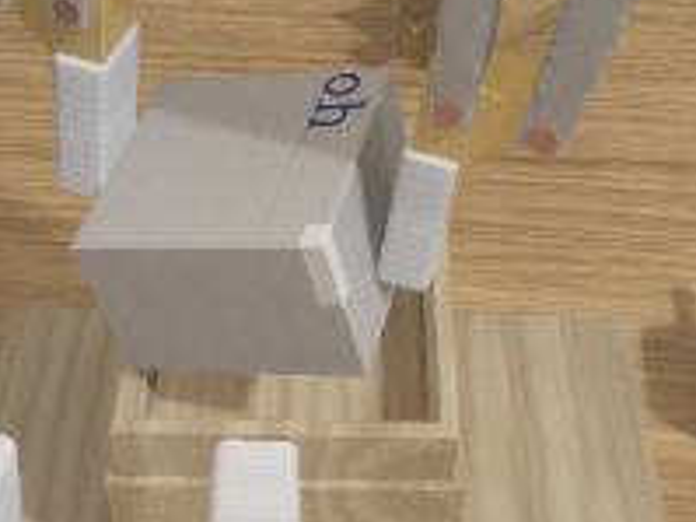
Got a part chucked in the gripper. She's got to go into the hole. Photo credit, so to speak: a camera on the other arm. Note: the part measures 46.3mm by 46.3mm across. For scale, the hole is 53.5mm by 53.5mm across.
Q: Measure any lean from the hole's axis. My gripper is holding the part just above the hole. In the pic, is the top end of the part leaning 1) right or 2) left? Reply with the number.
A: 2

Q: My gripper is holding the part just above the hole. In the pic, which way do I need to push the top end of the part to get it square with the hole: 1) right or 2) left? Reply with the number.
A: 1

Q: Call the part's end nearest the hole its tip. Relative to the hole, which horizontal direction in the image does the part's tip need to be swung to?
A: Left

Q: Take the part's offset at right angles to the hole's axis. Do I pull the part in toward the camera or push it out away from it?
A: Push it out away from the camera, 2.9 mm.

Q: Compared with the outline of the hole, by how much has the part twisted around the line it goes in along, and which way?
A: Clockwise, 14°.

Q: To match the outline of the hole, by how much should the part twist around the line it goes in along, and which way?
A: Anticlockwise, 14°.

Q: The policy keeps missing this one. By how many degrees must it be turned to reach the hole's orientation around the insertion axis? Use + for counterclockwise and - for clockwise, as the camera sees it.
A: 14°

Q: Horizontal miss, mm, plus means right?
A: -1.5 mm

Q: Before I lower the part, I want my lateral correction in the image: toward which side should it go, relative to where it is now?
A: The right.
